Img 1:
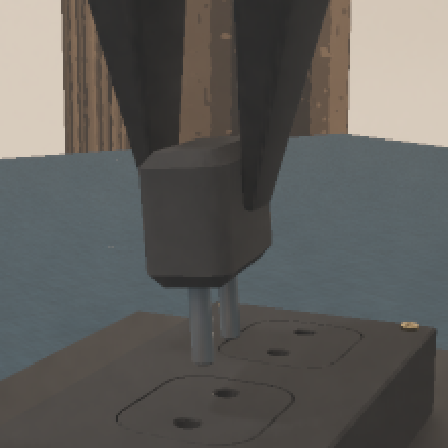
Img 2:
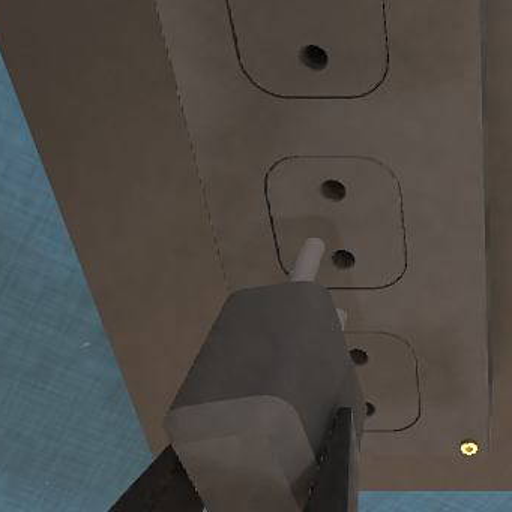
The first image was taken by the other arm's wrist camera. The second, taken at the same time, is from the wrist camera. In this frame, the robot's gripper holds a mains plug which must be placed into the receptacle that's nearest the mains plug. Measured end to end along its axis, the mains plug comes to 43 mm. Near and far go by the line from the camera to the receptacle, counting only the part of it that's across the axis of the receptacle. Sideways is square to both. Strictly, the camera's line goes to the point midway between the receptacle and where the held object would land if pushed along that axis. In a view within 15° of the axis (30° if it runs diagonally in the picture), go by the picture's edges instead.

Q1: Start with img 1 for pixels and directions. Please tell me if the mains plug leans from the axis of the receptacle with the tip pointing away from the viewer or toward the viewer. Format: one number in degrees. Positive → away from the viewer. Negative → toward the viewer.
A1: -2
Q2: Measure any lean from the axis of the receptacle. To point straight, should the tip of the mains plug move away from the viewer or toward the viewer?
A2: away
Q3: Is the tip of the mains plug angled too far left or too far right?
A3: Too far right
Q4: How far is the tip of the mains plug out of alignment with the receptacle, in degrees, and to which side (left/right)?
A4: 4 degrees, right
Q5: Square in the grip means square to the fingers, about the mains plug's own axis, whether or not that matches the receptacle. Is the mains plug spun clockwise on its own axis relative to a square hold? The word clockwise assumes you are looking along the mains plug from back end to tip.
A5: No
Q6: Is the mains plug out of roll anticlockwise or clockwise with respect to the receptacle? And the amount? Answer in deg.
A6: Anticlockwise, 7°
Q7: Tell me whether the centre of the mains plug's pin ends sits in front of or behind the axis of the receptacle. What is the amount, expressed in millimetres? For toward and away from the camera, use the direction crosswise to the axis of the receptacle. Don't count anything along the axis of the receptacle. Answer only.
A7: Behind, 5 mm
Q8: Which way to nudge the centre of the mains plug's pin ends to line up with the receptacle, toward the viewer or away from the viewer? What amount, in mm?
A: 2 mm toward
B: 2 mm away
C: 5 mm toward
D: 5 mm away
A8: C
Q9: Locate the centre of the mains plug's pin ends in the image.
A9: [218, 349]
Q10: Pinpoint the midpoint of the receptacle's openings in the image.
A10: [207, 407]
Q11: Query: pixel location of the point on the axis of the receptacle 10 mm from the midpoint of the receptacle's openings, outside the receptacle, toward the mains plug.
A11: [207, 360]
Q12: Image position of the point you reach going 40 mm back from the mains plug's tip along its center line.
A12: [205, 156]
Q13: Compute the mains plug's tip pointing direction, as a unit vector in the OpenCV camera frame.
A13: [0.08, 0.98, 0.16]
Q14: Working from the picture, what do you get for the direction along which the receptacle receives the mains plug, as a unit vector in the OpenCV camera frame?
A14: [0.02, 0.98, 0.19]
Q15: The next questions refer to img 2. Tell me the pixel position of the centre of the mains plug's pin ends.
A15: [326, 280]
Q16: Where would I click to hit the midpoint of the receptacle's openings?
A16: [337, 226]
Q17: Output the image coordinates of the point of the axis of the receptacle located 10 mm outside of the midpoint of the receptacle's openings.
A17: [323, 257]
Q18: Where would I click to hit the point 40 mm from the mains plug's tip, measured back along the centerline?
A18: [259, 486]
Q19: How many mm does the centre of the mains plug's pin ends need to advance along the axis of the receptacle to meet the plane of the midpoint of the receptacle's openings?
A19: 11 mm
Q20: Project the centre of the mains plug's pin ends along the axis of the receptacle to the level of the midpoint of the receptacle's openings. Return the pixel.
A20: [340, 245]
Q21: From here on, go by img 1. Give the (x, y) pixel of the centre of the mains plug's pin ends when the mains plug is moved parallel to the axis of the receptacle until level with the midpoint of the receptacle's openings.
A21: [218, 399]
